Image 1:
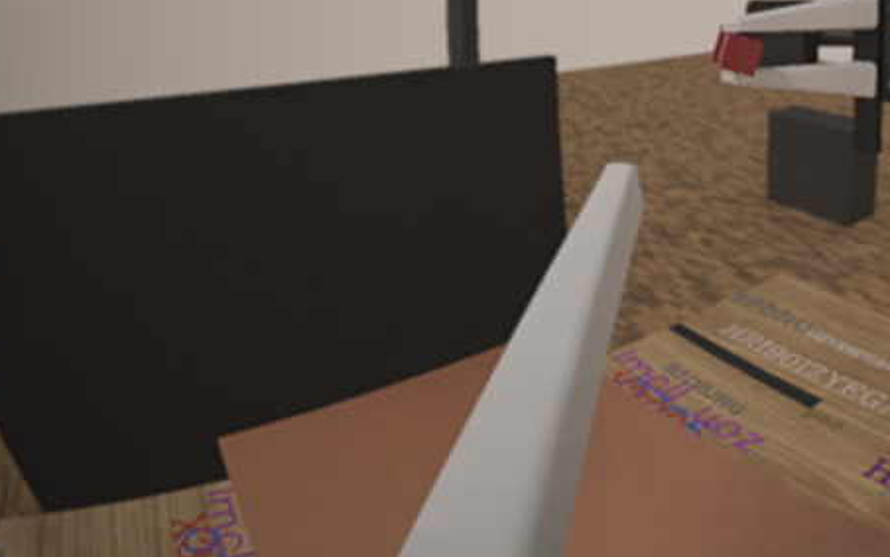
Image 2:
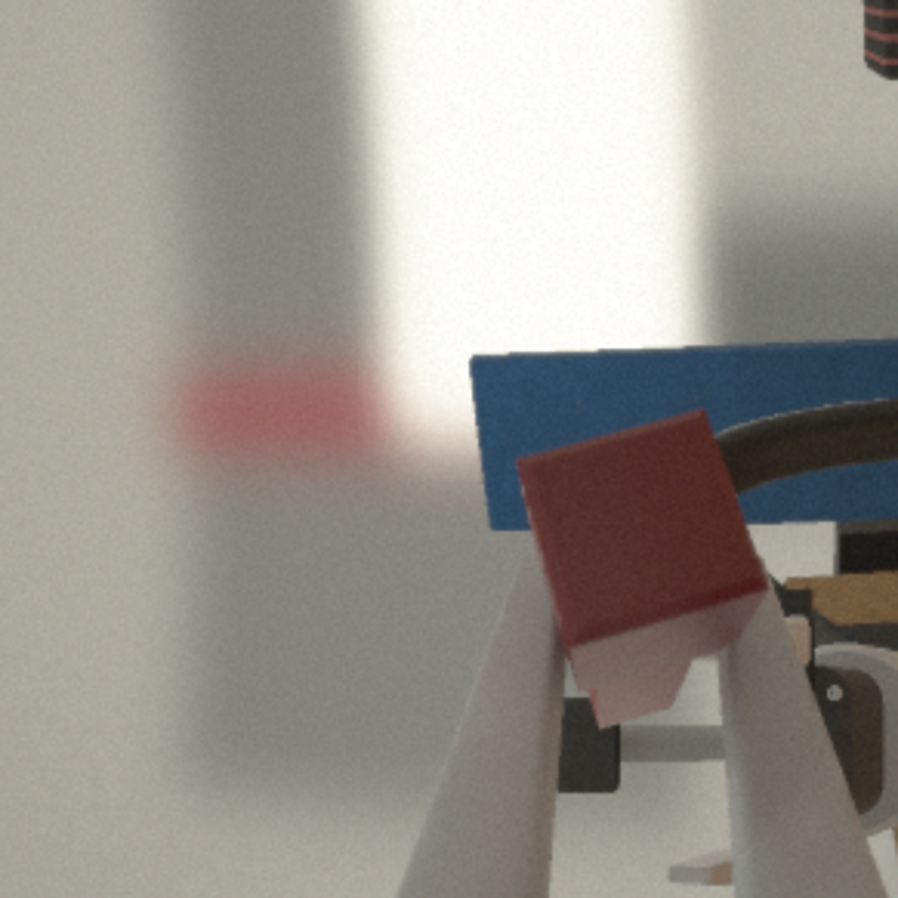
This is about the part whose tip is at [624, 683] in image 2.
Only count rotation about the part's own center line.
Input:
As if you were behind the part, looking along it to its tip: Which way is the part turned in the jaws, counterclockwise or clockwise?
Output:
Counterclockwise

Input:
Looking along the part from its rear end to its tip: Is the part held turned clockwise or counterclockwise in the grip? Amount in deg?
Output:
Counterclockwise, 17 deg

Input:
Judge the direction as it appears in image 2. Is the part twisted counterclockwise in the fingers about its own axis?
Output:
Yes
